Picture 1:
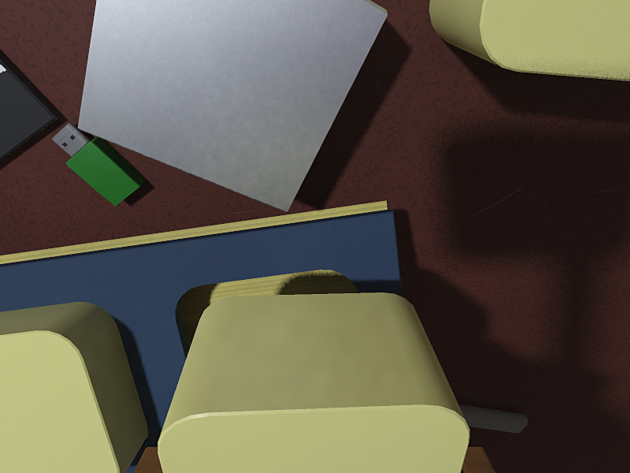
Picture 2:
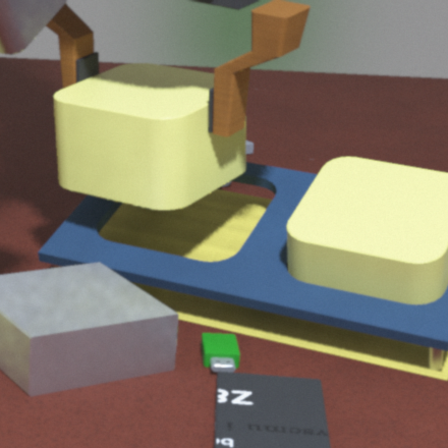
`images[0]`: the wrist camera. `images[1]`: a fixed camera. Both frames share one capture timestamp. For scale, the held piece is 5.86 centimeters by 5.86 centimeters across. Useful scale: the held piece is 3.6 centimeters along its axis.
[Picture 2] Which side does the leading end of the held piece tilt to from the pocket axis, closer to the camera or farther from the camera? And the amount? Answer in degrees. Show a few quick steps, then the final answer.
Leading end at (153, 175)
30 mm back along its center line: (151, 102)
If it were straight, that would be at (146, 109)
The difference has a component of 8.4 px farther from the camera
At about 1.32 px/mm, that's 8.4 / 1.32 = 6.4 mm
Its back end leans asin(6.4 / 30) = 12° that way, so its leading end points closer to the camera
Final answer: Closer, 12 deg

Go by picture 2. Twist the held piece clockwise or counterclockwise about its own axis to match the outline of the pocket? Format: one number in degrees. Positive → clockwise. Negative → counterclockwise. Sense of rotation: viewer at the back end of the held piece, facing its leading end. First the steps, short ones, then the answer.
Across its leading end, its midline runs from (93, 163) to (216, 189)
Matched to the pocket, that would run from (87, 166) to (222, 185)
So it's rolled about 9° clockwise
Final answer: -9

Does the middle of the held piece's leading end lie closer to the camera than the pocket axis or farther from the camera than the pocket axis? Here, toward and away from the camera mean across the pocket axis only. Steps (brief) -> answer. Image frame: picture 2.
Picture 2: leading end at (153, 175), pocket at (187, 208)
Picture 1: leading end at (309, 377), pocket at (276, 361)
Let g be the gap along the axis, d the offset away from picture 2's camera, and s the offset to the right in picture 2
s ≈ -12.2 mm
In picture 2 it looks 13.9 mm out along the axis: 0.82 g + 0.57 d + 0.01 s = 13.9
In picture 1 it looks 10.4 mm across the axis (right is positive): 0.75 d - 0.66 s = 10.4
Solving: g = 14.9 mm, d = 3.1 mm
Final answer: Farther

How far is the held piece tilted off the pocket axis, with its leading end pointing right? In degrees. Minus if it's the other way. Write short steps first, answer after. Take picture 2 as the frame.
Leading end at (153, 175)
30 mm back along its center line: (151, 102)
If it were straight, that would be at (146, 109)
The difference has a component of 4.7 px right
At about 2.63 px/mm, that's 4.7 / 2.63 = 1.8 mm
Its back end leans asin(1.8 / 30) = 3° that way, so its leading end points left
Final answer: -3
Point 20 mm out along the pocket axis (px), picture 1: (267, 401)
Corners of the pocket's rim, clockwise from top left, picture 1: (167, 289), (354, 265), (376, 428), (208, 445)
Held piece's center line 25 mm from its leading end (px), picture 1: (313, 459)
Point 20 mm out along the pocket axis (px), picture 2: (184, 166)
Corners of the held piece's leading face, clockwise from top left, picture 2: (48, 185), (135, 142), (255, 166), (174, 214)
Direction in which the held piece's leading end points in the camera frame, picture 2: [0.02, 0.92, 0.40]
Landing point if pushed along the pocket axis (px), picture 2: (156, 206)
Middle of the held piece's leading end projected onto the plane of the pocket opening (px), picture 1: (311, 349)
